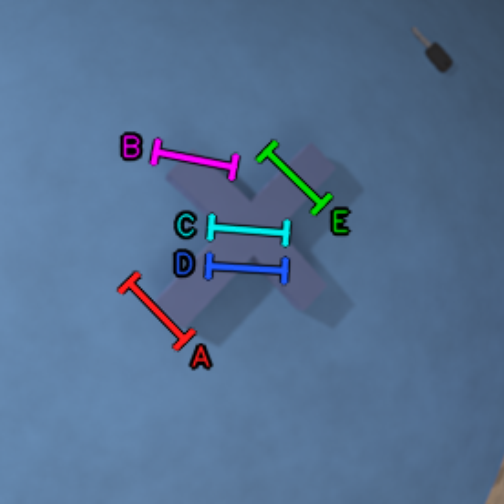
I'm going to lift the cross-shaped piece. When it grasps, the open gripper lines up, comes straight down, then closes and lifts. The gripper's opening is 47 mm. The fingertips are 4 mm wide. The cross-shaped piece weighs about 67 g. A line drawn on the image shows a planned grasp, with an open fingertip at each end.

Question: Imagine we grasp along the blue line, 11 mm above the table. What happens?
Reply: A finger hits the cross-shaped piece on the way in.
